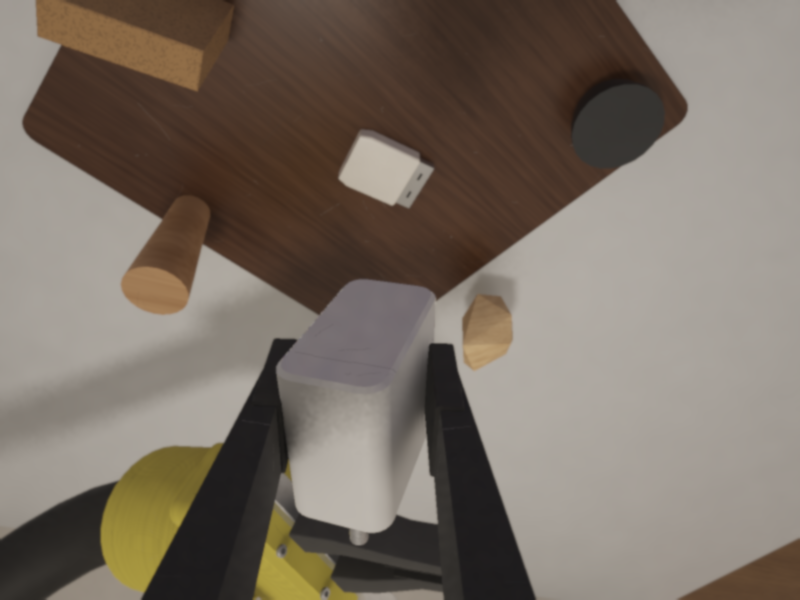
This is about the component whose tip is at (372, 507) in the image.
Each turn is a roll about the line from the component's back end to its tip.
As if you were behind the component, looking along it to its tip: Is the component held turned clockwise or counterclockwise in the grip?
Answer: Clockwise

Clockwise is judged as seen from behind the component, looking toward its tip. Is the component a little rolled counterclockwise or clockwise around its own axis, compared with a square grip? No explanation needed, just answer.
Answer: Clockwise

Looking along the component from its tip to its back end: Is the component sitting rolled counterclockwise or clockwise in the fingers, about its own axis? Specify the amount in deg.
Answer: Counterclockwise, 17.9°
